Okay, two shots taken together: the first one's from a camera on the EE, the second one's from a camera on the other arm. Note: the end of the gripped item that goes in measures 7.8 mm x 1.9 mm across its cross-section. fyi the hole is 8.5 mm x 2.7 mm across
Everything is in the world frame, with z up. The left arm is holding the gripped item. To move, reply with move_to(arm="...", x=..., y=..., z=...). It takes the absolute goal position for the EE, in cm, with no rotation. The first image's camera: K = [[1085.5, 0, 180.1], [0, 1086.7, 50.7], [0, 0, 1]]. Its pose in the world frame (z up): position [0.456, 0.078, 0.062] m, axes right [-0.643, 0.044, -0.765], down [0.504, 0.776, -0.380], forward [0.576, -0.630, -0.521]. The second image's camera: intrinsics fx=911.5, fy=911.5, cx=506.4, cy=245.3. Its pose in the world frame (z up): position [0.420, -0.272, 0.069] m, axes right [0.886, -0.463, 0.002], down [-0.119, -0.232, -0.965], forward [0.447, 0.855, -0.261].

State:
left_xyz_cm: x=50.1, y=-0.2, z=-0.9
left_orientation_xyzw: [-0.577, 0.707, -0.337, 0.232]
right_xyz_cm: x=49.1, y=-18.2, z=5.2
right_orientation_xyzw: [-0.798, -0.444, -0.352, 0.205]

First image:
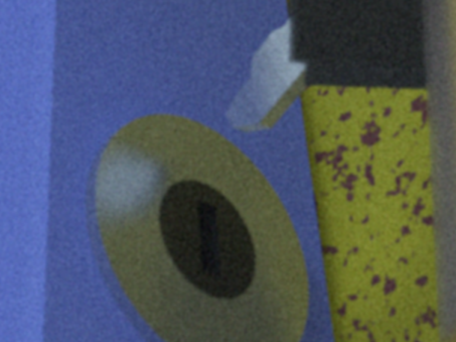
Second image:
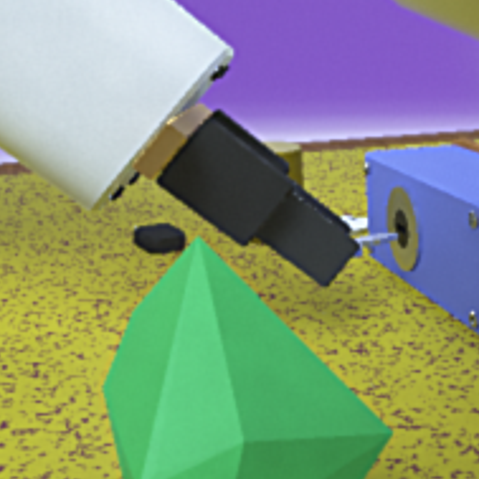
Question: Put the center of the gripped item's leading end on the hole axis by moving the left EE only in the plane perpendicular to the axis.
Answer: move_to(arm="left", x=50.1, y=0.9, z=-1.0)
